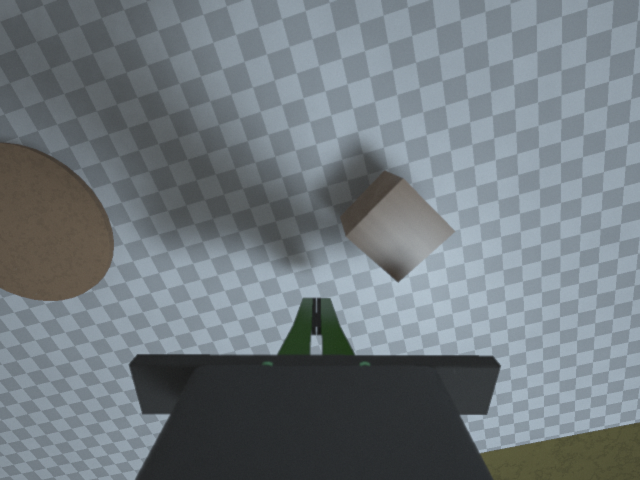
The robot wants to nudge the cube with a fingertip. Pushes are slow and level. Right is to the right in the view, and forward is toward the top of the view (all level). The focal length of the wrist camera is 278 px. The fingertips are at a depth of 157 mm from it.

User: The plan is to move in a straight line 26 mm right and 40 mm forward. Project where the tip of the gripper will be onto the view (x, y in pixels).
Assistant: (365, 232)

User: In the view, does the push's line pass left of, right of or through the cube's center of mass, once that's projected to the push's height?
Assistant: Left of it

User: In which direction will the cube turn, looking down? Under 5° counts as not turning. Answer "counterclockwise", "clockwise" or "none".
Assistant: clockwise
